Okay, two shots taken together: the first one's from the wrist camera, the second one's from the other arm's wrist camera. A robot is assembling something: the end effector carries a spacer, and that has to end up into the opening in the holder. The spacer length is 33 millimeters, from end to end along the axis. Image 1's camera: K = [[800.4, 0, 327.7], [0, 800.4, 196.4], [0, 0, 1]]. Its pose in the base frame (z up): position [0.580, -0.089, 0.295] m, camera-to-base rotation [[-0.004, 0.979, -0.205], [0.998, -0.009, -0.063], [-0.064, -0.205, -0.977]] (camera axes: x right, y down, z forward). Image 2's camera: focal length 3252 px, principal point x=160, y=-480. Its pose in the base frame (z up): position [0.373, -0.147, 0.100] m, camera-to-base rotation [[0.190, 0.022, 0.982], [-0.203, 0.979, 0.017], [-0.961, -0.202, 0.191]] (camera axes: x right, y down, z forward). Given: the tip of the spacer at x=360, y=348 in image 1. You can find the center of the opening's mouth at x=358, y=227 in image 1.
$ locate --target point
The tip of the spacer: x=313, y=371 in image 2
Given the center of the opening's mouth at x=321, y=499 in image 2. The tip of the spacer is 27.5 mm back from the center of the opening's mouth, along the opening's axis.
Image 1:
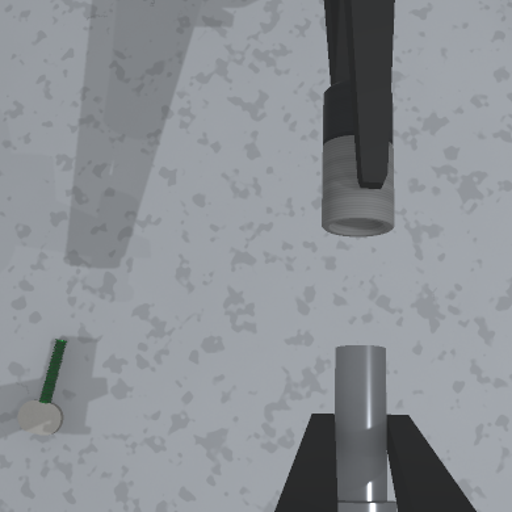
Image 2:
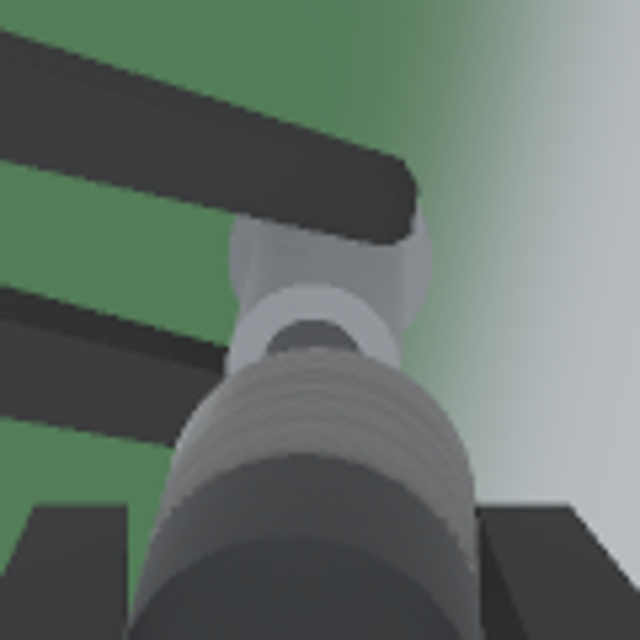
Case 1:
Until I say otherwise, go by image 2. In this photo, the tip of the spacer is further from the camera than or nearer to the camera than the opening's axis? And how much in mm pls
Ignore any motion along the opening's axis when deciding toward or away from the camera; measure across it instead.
0.4 mm further

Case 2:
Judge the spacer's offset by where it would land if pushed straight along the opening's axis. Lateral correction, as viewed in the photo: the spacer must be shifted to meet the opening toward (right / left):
Right

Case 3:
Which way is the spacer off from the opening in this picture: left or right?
left

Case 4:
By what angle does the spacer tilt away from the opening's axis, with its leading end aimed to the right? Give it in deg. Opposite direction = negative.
0

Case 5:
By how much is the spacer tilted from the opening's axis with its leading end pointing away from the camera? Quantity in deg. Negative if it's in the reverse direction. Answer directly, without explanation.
0
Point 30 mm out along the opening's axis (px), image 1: x=358, y=360
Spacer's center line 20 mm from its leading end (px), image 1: x=360, y=445
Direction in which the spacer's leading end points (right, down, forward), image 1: [0.01, -0.95, 0.31]
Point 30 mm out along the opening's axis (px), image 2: x=338, y=357
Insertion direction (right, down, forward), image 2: [-0.08, 0.00, -1.00]
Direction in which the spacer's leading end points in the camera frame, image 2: [-0.08, 0.00, -1.00]
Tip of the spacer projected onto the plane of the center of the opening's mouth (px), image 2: x=294, y=503
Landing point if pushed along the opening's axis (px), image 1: x=360, y=226
